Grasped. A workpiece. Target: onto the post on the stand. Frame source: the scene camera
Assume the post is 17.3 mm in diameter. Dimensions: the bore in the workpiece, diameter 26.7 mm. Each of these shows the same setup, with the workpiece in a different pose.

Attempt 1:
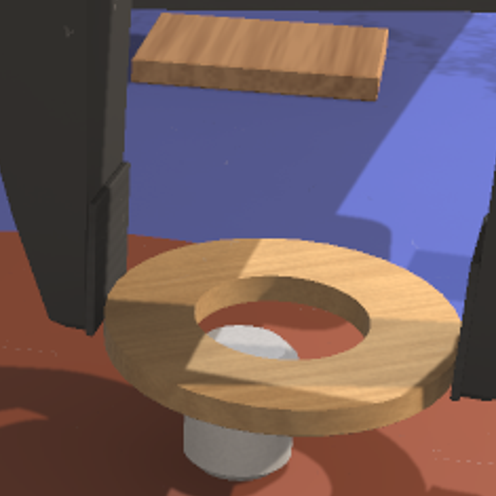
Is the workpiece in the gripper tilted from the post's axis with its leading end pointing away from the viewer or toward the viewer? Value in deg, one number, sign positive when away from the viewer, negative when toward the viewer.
+2
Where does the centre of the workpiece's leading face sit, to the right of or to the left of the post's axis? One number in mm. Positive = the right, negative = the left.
+5.5
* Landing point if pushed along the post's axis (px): (279, 350)
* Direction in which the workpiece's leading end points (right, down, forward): [-0.02, 0.87, 0.50]

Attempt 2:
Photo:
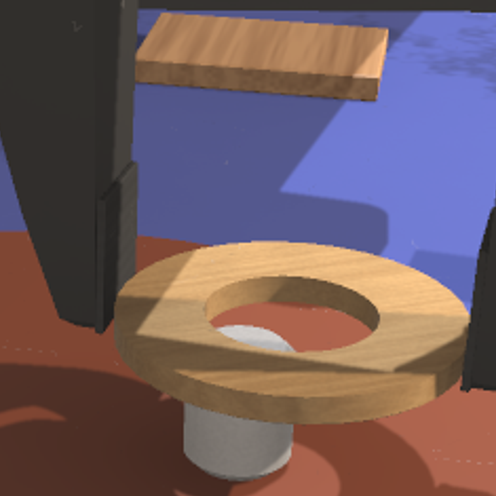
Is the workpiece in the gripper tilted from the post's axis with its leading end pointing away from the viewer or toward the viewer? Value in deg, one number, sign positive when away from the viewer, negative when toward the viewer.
-1
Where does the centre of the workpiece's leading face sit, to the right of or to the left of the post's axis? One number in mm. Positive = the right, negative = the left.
+7.0
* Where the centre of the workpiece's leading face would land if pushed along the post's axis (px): (288, 348)
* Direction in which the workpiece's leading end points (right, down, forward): [0.00, 0.89, 0.46]
